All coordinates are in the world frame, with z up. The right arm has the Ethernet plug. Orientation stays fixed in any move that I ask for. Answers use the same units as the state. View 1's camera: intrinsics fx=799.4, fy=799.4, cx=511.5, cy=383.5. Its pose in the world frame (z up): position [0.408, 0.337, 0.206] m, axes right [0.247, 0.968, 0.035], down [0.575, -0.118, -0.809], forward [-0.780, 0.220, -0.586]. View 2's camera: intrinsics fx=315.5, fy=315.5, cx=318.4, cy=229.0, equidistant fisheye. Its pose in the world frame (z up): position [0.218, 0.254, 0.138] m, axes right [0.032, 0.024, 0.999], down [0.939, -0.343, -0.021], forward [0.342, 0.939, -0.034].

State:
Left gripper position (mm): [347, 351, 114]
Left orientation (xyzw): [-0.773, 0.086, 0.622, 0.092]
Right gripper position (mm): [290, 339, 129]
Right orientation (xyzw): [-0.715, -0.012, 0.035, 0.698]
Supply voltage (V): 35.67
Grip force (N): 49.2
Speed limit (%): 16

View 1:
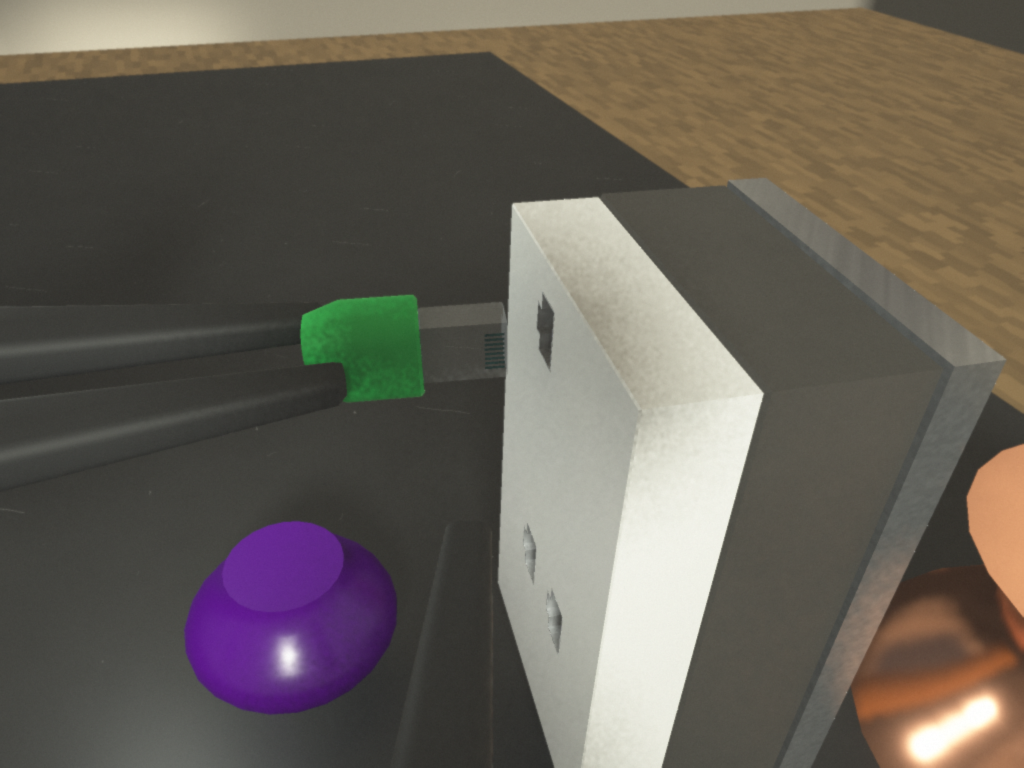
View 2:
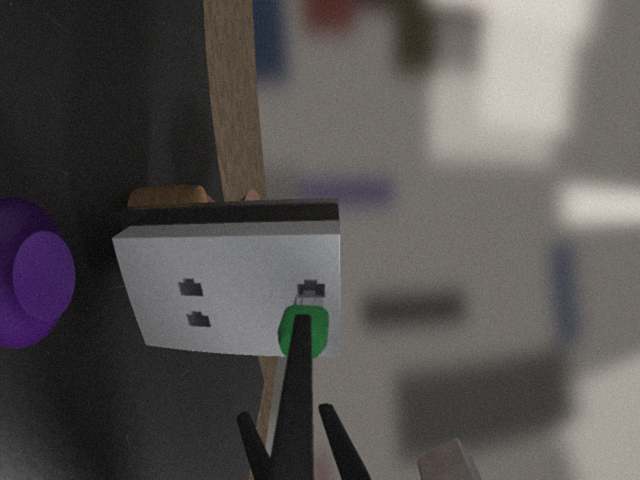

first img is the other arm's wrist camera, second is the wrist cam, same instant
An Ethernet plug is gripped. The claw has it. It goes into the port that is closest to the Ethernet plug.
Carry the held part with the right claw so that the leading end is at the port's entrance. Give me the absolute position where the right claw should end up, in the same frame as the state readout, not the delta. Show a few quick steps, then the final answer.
Now at [290, 339, 129]
Move by [-1, 8, 0]
x: 290 - 1 = 289
y: 339 + 8 = 347
z: 129 + 0 = 129
=> [289, 347, 129]
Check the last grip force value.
49.2 N
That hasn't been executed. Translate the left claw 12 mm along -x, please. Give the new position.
[335, 351, 114]
